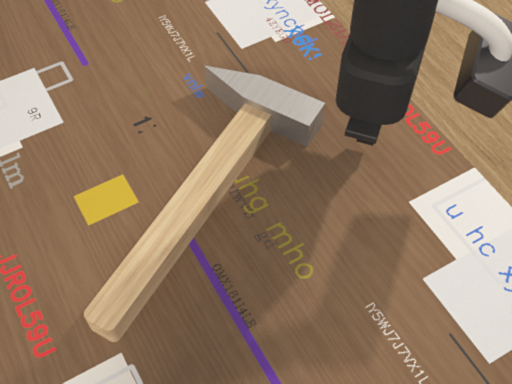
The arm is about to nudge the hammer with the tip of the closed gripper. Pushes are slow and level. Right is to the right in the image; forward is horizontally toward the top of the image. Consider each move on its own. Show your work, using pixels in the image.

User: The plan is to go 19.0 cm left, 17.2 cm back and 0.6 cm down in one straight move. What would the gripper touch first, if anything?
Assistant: Path of the gripper's tip: [366, 136] to [81, 366]
Height above the table: 1.3 cm to 0.6 cm
After 20.2 cm, a finger hits the hammer at [143, 288].
Answer: The hammer

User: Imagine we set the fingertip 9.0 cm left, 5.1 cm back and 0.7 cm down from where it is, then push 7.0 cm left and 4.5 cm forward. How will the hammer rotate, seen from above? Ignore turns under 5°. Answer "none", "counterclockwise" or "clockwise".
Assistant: Center of mass: [261, 116]
Path: [245, 200] to [152, 150]
Looking along the push, its line passes 6.6 cm left of the center of mass.
Pushing on the left turns it clockwise.
Answer: clockwise
